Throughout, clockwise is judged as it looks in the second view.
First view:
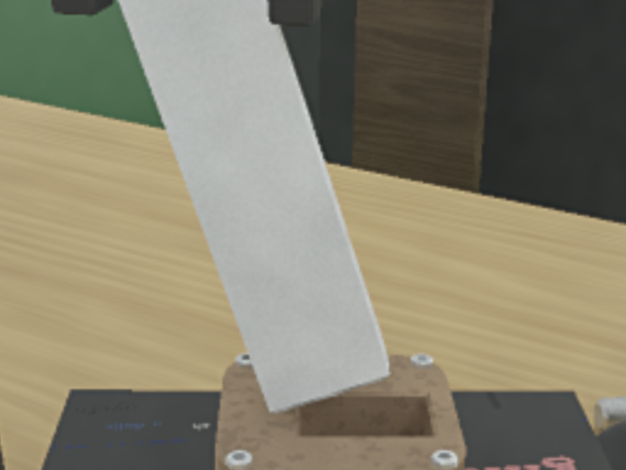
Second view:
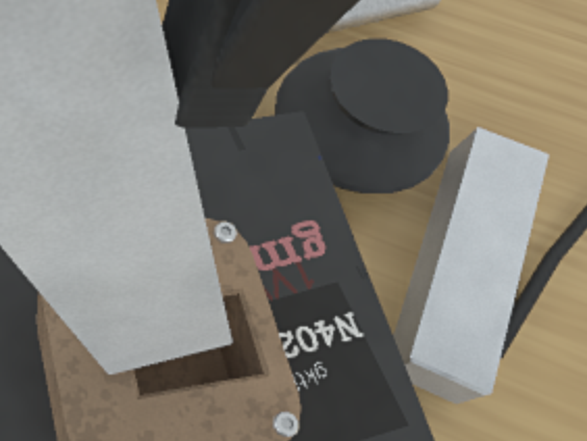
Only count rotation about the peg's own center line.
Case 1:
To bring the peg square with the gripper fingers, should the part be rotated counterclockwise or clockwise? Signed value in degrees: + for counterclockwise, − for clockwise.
-7
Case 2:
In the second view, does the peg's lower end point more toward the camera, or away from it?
Away
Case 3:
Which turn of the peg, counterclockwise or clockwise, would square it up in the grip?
Clockwise
